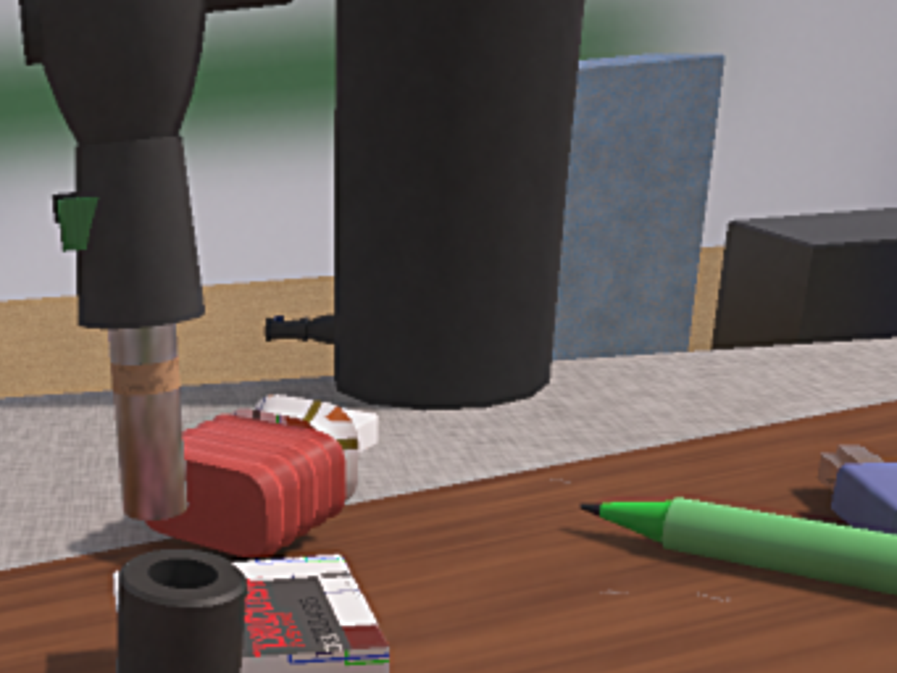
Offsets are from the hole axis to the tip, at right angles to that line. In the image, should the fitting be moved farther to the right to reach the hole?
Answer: Yes
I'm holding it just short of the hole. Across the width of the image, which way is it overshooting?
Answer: To the left.
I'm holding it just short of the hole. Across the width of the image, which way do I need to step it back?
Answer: To the right.
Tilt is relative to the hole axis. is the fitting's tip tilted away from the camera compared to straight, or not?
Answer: no
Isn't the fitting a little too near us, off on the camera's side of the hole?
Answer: Yes
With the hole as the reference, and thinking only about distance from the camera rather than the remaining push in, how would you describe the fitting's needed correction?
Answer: Further from the camera
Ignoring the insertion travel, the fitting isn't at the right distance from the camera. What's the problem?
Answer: It's too close to the camera.
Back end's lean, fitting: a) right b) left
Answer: b
